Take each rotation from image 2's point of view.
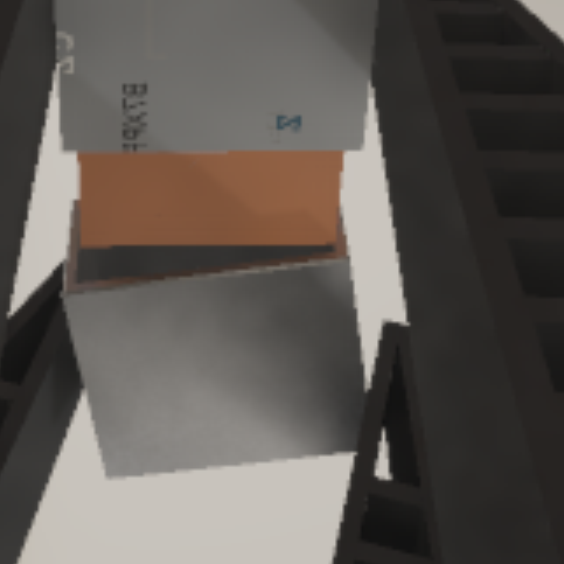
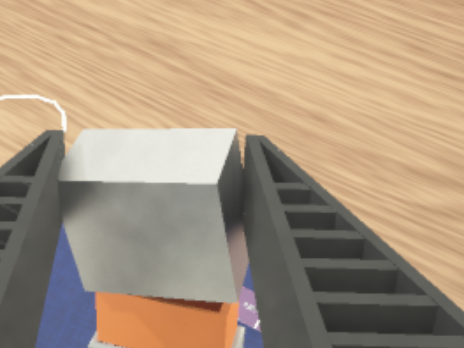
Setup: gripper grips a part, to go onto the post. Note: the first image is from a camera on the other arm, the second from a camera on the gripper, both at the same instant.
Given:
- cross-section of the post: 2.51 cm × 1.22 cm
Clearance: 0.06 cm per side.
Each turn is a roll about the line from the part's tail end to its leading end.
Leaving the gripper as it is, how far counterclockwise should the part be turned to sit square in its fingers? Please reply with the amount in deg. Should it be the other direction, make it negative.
16
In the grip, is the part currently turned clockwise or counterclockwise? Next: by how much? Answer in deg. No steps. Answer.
16° clockwise
